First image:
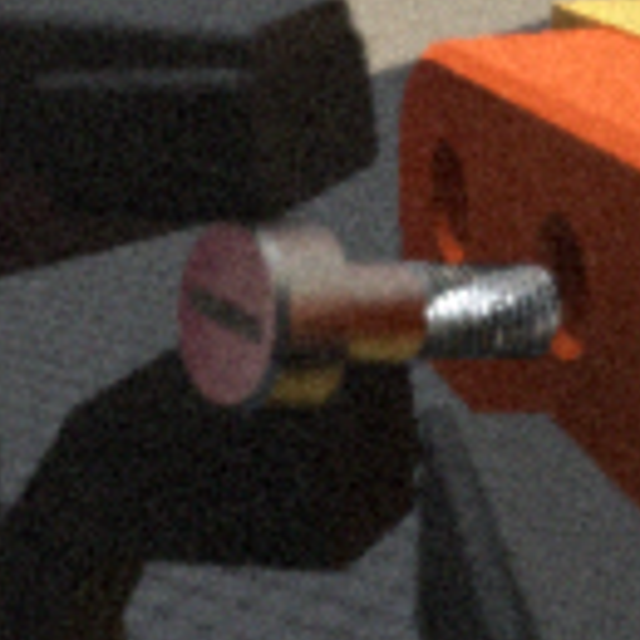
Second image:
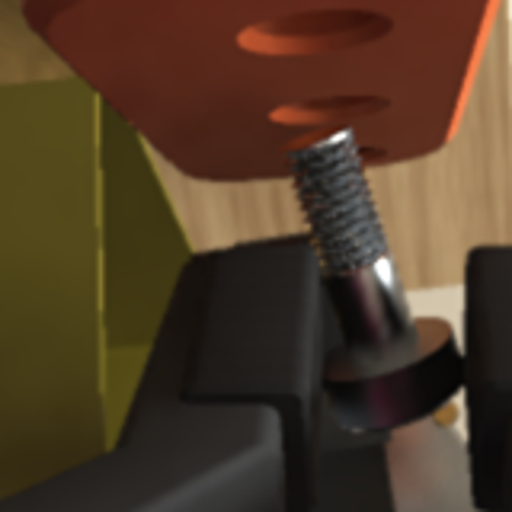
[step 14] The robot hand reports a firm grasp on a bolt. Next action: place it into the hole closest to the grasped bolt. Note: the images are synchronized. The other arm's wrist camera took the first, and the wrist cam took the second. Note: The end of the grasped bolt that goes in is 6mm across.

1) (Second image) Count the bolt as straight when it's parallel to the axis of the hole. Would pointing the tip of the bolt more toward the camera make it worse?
Yes

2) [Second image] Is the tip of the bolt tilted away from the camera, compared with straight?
No

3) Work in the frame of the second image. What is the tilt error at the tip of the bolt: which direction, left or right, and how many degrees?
Left, 11°

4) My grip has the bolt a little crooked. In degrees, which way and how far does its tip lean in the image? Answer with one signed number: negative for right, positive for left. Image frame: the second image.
11°

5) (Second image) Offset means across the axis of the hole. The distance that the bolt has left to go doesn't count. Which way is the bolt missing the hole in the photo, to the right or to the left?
It's missing it to the left.
